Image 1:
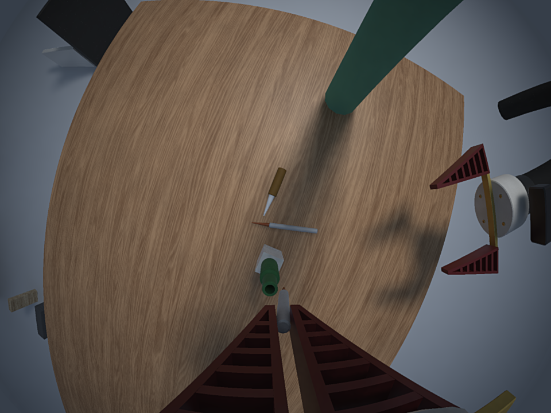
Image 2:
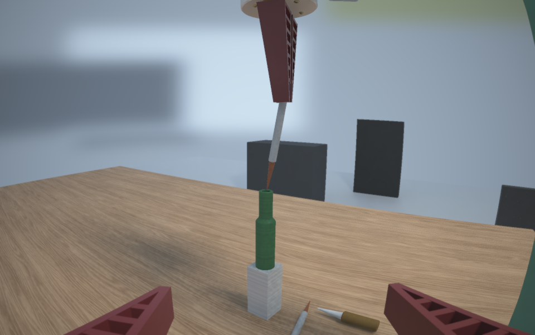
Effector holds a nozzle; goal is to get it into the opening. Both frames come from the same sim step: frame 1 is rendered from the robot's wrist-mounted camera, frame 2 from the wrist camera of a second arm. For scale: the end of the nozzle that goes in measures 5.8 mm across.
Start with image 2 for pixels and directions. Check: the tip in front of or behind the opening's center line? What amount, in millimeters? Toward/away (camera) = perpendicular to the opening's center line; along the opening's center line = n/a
12.9 mm in front
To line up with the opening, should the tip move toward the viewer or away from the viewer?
away
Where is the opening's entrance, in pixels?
(266, 191)
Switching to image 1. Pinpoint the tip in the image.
(283, 287)
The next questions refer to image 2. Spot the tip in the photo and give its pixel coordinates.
(267, 188)
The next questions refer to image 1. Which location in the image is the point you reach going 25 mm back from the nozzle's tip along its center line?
(283, 293)
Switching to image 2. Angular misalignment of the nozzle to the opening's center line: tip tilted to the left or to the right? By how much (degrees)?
9.5 degrees left
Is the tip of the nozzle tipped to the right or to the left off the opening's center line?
left
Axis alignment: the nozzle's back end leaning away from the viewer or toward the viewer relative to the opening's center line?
away
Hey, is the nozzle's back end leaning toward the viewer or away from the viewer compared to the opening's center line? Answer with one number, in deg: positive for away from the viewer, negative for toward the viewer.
2.0
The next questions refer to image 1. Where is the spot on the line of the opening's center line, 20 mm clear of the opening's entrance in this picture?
(270, 297)
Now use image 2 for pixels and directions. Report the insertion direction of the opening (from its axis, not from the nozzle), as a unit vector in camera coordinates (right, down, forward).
[-0.01, 0.99, 0.17]
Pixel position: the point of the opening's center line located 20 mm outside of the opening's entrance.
(266, 171)
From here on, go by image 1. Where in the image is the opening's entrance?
(269, 289)
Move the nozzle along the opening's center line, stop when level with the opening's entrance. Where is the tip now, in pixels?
(283, 285)
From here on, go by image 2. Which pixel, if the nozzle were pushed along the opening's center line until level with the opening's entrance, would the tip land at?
(267, 194)
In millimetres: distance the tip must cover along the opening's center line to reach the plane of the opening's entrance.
5.6 mm
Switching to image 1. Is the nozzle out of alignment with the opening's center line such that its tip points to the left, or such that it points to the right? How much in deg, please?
3.1 degrees right
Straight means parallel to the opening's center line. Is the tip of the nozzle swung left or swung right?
It's swung right.
